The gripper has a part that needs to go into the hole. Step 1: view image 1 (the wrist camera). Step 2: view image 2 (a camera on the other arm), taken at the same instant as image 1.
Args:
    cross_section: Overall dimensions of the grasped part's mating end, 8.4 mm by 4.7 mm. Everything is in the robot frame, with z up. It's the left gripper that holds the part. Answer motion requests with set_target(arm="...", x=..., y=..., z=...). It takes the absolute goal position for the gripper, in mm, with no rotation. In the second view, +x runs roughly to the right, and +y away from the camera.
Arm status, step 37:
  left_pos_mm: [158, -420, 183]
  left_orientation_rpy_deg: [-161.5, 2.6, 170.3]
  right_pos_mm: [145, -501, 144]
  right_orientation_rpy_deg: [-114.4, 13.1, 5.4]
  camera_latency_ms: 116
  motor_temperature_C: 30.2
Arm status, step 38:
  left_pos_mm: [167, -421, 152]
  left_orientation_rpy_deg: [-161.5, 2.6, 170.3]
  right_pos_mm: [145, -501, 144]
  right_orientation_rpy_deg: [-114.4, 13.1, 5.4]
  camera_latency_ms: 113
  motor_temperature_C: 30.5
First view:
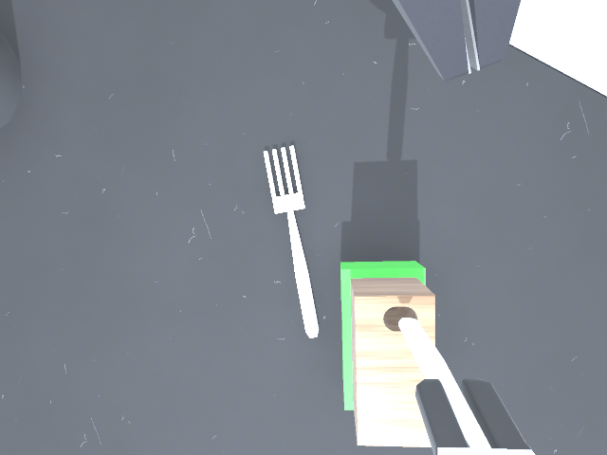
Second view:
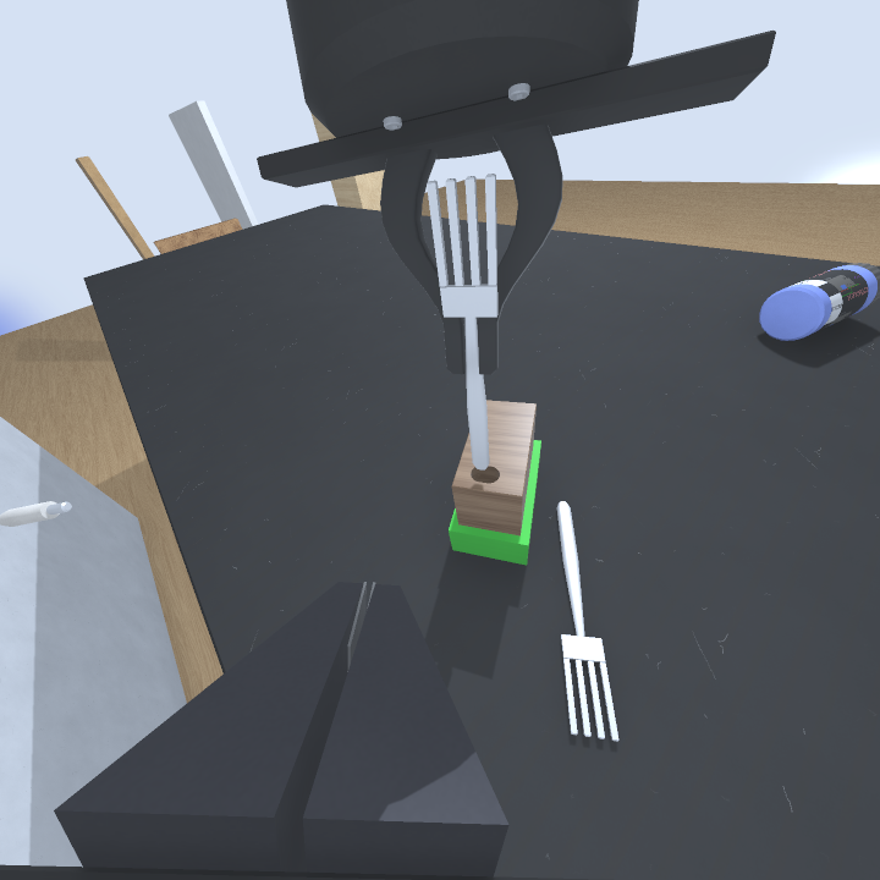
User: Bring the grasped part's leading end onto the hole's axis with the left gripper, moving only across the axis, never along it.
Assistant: set_target(arm="left", x=169, y=-420, z=152)

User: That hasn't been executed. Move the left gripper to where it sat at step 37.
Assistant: set_target(arm="left", x=158, y=-420, z=183)
